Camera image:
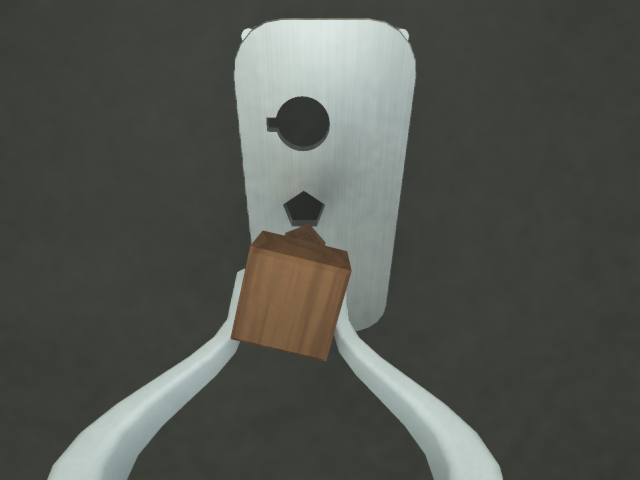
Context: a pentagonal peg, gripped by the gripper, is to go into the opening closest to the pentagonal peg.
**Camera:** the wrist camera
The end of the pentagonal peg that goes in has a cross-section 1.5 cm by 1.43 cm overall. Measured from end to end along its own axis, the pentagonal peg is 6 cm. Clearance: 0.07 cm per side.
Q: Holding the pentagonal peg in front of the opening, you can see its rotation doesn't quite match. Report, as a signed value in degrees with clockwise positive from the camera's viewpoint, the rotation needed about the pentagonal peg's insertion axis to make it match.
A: -14 degrees

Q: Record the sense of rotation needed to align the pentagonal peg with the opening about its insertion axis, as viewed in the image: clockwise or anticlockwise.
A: anticlockwise

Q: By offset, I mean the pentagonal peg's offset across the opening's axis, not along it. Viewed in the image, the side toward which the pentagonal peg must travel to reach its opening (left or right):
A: Left

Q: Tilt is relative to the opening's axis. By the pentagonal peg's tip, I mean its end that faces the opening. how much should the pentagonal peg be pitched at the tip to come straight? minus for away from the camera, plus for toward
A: +19°

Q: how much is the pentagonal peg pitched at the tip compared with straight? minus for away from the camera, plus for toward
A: -19°

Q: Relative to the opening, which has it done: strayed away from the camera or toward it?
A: away

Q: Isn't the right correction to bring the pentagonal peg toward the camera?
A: Yes

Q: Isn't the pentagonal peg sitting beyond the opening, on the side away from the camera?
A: Yes

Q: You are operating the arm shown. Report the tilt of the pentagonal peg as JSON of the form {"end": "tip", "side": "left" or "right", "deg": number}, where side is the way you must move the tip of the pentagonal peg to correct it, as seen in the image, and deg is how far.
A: {"end": "tip", "side": "left", "deg": 2}
